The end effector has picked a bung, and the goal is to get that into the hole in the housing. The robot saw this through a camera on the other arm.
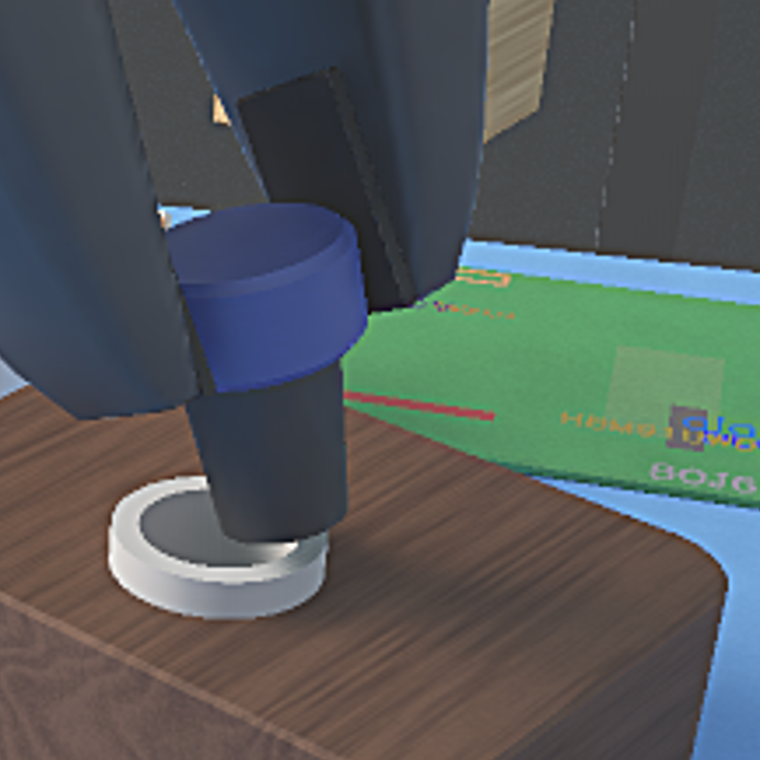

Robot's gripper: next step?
Tilt the bung's back end 14° right, pivoting on its leading end. Shift the bung 6.0 mm left and 1.3 mm away from the camera. Then slide it straight in.
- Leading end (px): (283, 514)
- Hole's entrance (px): (219, 527)
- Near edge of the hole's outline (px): (214, 567)
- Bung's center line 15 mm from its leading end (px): (259, 371)
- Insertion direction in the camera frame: [-0.01, 0.84, 0.53]
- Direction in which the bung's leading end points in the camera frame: [0.21, 0.86, 0.47]
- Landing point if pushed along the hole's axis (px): (281, 539)
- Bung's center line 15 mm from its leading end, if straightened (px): (298, 371)
